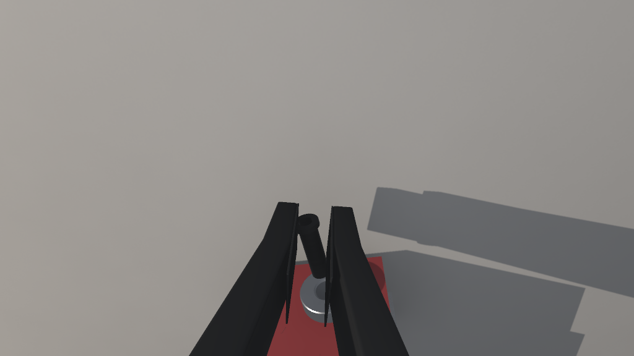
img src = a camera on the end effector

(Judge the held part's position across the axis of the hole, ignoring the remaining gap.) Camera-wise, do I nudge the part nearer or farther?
farther

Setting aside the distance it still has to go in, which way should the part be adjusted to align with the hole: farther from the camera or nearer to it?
Farther

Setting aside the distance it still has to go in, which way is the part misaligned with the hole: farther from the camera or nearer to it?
Nearer

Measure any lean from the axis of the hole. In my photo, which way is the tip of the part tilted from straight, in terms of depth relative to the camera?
Toward the camera
